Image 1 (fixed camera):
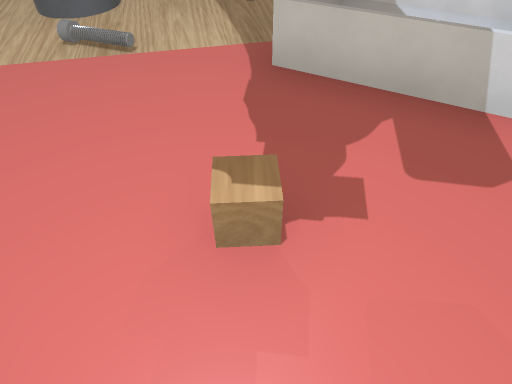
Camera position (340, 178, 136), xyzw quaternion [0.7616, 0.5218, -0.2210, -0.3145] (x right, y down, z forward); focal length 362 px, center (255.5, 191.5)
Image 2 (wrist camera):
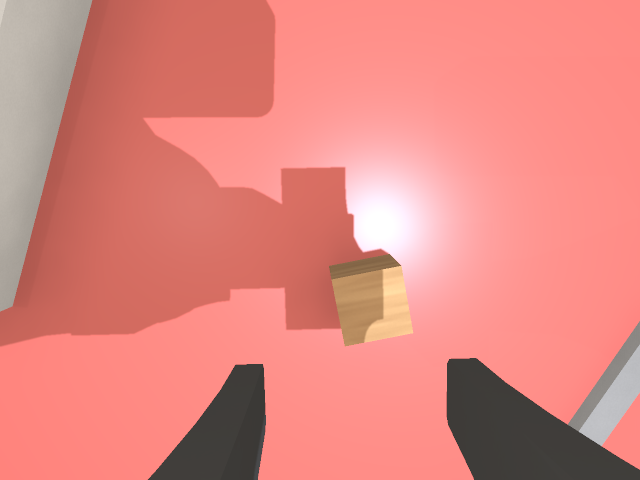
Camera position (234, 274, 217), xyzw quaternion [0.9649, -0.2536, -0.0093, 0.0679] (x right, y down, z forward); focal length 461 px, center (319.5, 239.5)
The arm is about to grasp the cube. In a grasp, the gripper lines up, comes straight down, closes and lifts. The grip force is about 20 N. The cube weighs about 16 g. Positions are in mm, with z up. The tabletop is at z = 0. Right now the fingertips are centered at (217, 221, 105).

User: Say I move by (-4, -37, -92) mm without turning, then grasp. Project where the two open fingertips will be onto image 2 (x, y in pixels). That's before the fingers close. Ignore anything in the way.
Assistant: (318, 371) and (418, 369)

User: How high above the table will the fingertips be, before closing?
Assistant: 13 mm

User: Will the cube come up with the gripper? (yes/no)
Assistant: no
